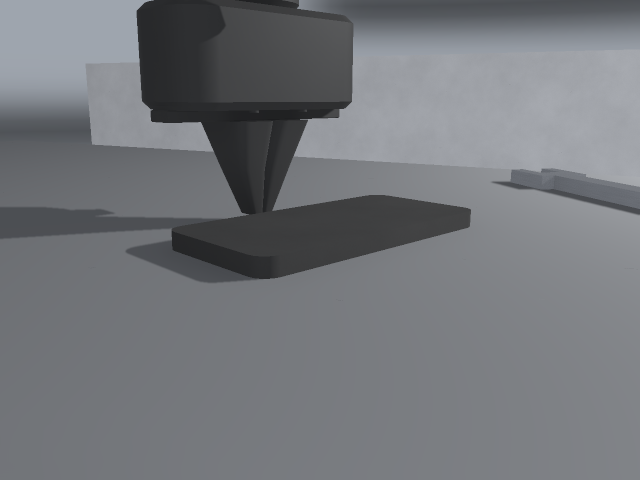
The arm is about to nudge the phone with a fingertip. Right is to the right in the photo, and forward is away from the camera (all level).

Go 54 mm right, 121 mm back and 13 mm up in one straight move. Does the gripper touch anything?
Yes
